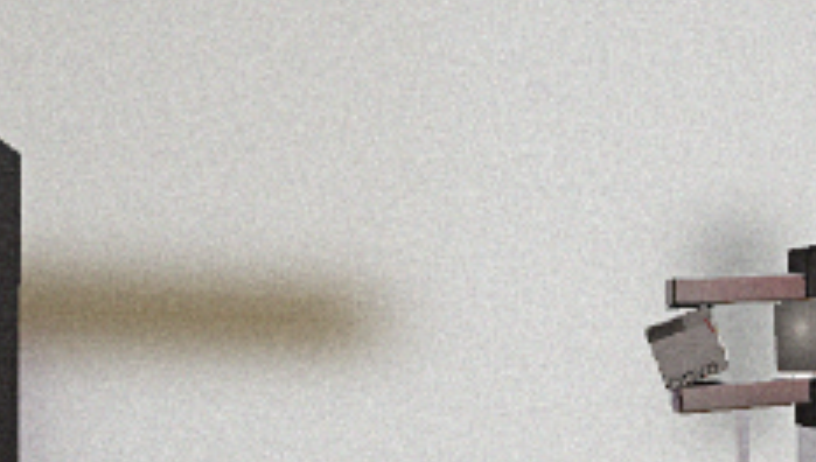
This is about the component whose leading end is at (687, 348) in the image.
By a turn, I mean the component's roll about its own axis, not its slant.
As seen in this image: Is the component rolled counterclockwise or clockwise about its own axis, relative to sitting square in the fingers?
counterclockwise
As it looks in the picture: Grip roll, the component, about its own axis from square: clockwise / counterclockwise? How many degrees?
18° counterclockwise
